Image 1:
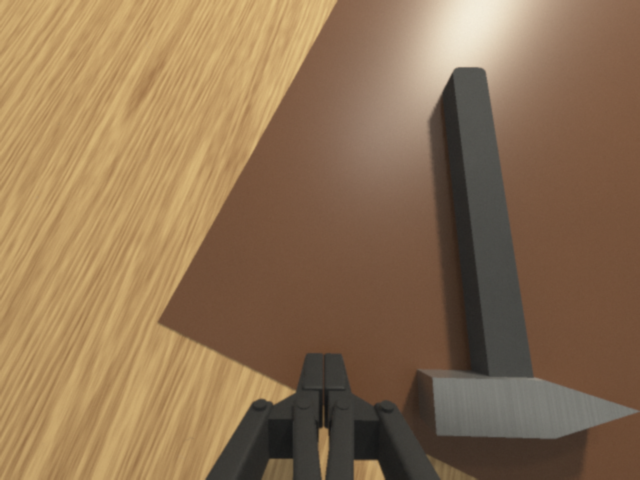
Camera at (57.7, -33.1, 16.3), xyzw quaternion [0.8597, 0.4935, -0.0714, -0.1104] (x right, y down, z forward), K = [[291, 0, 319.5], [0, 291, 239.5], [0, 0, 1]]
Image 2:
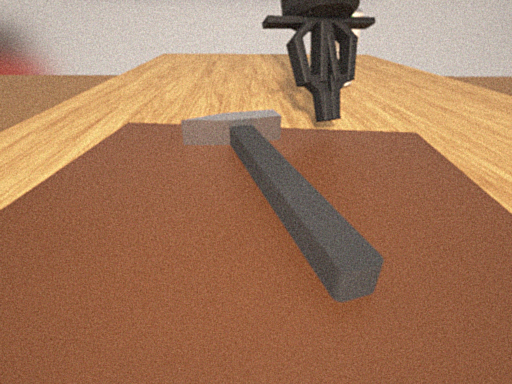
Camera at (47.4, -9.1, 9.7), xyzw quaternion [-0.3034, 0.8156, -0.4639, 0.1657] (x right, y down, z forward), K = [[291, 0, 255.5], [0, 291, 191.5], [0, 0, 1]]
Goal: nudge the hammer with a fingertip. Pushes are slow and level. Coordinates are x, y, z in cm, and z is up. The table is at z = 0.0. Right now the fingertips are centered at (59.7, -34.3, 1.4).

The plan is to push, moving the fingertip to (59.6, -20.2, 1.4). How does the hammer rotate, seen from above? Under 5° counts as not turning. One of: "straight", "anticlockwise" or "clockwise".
clockwise

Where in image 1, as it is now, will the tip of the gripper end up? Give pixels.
(551, 224)

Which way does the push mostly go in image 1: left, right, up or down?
right
